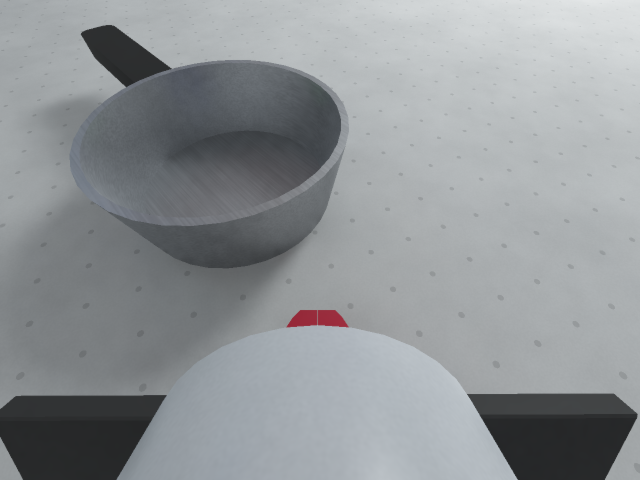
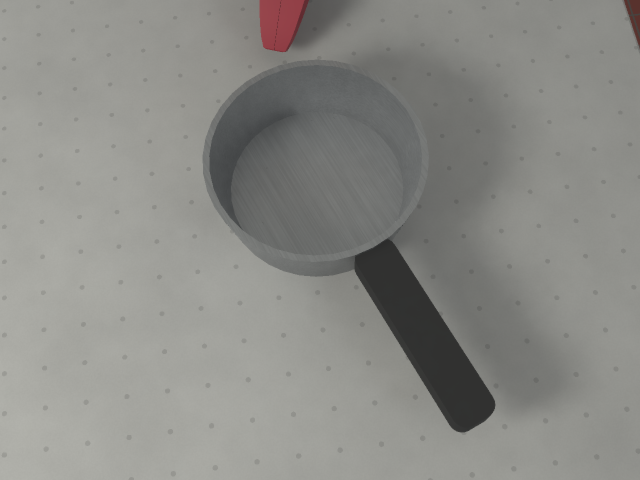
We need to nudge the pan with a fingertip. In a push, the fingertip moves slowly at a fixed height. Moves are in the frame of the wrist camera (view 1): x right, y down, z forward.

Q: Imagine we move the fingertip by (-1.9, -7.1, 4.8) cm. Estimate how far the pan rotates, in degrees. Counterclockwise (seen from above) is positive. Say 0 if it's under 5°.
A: 24
